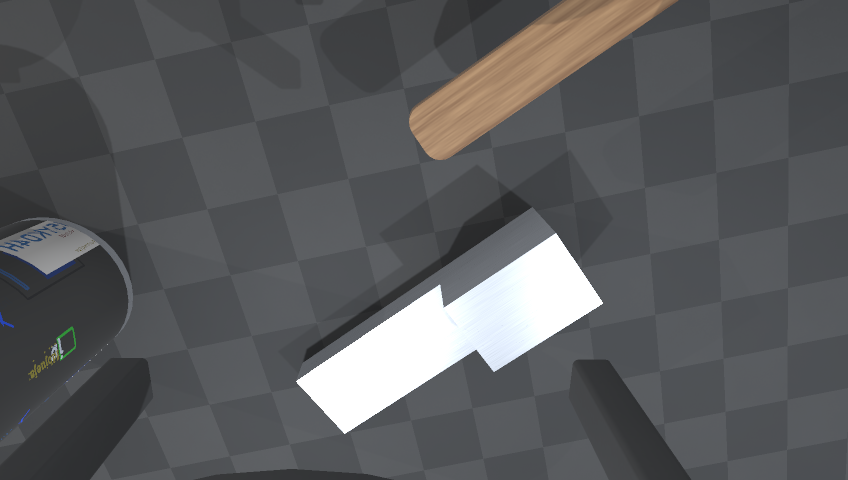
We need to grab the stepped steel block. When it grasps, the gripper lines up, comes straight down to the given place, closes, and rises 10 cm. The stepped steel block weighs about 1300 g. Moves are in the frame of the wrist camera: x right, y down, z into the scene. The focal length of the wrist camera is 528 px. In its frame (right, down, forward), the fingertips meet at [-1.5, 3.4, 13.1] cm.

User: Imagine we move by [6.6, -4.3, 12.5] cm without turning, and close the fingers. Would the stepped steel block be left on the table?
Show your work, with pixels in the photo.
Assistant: Open fingertips: [422, 221] and [633, 223]
Their height above the table: 0.9 cm
Way in: clear.
The fingers overlap it by 3.5 cm from their tips.
They meet a corner or a slope.
That's too steep for friction to hold.
Answer: Yes.
